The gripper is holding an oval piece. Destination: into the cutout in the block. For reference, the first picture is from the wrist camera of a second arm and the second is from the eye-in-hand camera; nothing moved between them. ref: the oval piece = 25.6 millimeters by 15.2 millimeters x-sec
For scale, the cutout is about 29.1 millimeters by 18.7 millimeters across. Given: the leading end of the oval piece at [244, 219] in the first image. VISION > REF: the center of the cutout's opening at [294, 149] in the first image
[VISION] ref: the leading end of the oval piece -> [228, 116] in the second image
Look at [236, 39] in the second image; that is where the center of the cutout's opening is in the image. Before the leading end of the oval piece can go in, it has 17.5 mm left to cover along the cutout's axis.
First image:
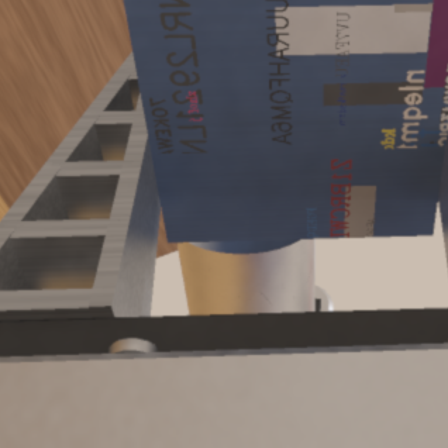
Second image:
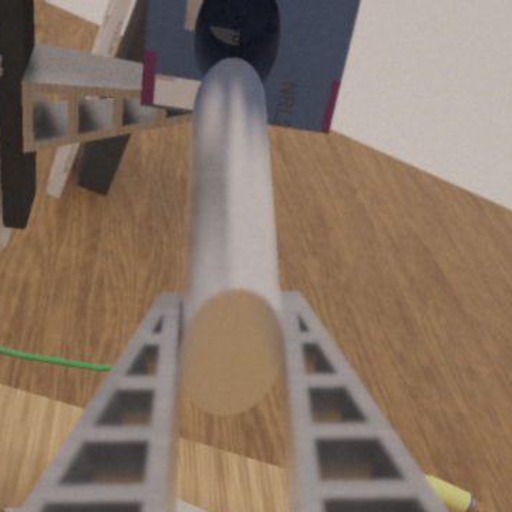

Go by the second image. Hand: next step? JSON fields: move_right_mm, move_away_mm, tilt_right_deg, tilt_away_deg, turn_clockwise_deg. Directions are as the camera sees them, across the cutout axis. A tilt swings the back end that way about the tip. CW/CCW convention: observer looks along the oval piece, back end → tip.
{"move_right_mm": 0.7, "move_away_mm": -9.3, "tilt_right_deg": -2, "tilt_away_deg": -1, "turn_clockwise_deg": 1}

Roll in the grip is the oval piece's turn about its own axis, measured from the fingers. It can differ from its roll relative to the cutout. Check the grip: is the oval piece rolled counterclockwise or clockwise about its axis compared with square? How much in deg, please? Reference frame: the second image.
Clockwise, 7 deg

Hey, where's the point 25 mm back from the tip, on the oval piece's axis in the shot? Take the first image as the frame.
[251, 298]

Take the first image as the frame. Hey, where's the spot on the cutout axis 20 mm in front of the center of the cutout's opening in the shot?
[296, 227]

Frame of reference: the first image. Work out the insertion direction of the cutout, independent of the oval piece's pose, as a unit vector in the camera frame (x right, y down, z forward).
[0.00, -0.76, -0.65]

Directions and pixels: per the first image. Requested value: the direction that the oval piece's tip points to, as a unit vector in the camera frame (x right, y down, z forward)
[0.01, -0.73, -0.68]

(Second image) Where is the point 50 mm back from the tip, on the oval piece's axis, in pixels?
[229, 259]

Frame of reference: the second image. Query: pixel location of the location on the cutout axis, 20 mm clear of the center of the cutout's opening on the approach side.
[234, 79]

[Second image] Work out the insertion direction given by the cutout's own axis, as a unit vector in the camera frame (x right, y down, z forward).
[0.01, -0.67, 0.74]

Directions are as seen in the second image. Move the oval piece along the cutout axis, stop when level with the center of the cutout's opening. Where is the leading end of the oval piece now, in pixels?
[230, 80]

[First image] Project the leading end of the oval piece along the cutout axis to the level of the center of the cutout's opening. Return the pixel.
[238, 150]

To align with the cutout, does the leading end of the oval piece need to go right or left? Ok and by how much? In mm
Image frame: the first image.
Right, 9.3 mm

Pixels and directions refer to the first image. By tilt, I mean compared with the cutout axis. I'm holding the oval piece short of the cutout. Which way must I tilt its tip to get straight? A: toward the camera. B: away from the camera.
B
